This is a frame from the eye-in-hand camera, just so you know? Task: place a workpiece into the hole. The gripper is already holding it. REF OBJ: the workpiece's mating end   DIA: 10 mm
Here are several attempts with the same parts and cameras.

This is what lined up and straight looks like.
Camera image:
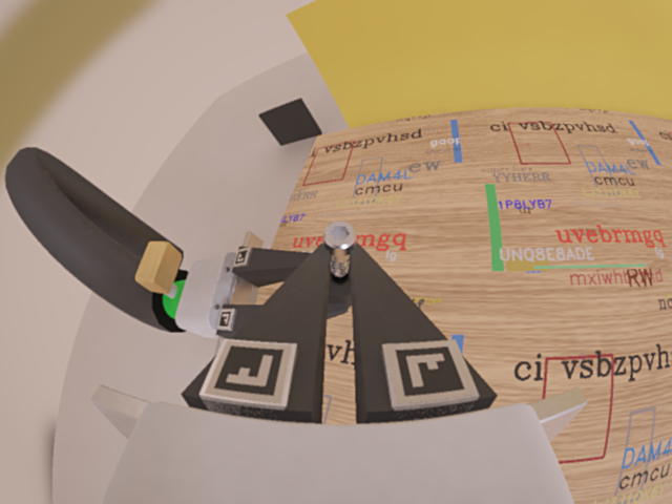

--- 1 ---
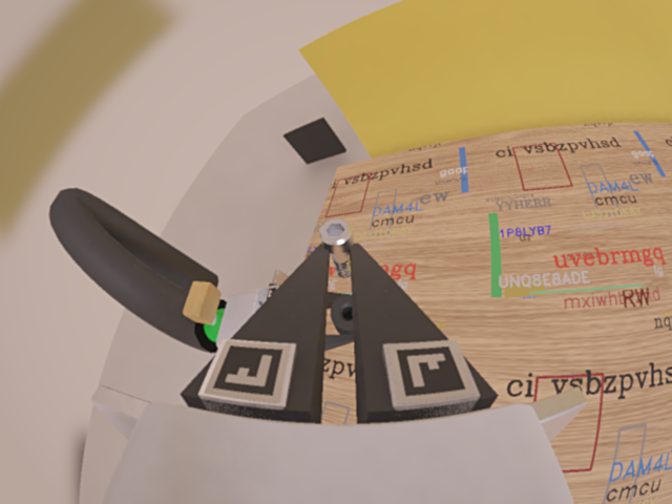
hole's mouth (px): [348, 312]
